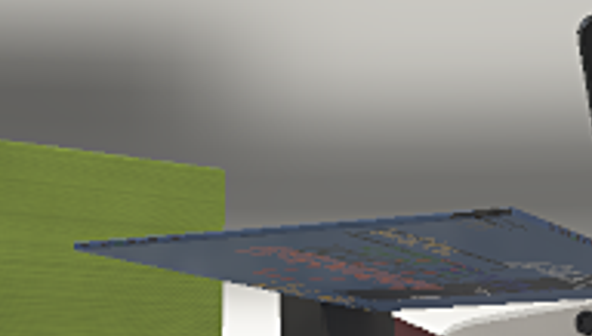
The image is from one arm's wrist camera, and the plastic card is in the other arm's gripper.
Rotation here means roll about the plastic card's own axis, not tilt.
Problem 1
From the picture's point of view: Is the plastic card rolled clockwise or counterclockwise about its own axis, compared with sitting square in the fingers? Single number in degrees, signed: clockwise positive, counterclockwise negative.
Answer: 6
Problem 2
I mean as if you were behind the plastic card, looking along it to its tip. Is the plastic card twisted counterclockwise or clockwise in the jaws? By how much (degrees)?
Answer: counterclockwise, 6°
